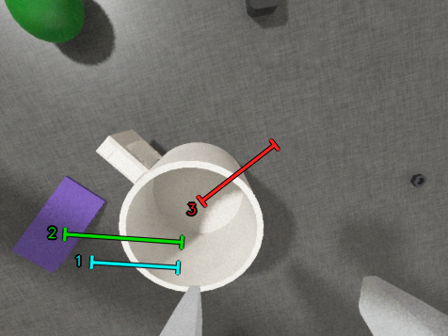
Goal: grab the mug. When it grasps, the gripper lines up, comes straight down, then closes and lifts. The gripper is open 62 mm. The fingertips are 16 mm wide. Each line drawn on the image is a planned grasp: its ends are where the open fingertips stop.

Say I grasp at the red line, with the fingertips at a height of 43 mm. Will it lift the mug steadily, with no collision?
Yes
